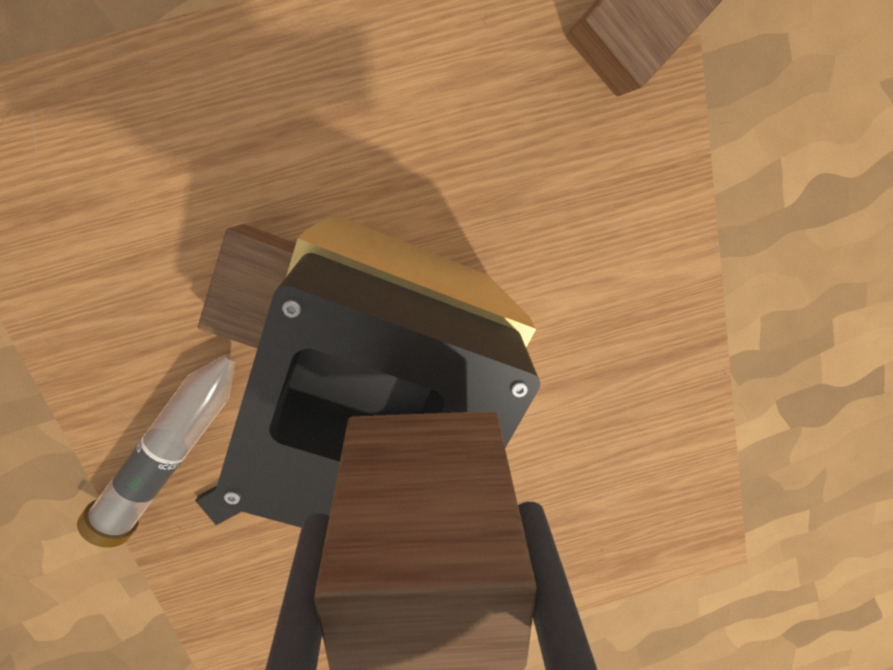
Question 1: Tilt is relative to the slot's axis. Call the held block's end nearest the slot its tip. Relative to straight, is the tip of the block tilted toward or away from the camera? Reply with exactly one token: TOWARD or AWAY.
TOWARD
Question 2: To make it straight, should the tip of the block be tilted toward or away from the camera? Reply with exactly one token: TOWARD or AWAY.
AWAY
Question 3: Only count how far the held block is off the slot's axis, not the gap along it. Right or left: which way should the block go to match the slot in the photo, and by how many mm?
Left, 20 mm
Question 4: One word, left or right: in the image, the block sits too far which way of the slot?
right
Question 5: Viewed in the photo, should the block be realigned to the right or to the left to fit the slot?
Left
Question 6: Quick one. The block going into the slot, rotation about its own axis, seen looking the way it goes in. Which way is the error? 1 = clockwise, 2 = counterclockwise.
2
